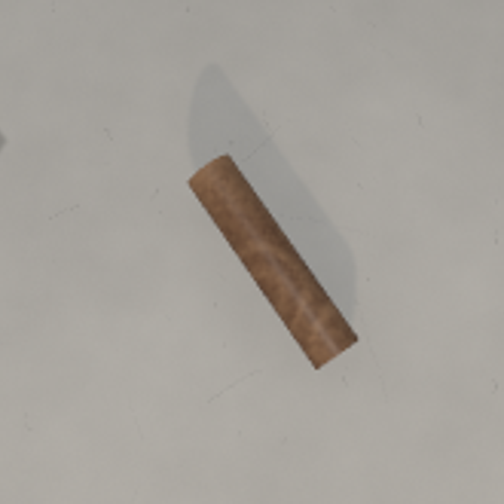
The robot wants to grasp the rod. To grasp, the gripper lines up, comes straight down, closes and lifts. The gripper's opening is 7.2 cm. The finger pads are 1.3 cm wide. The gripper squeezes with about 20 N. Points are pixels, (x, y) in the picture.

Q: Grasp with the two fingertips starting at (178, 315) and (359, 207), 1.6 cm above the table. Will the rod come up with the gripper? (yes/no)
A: no
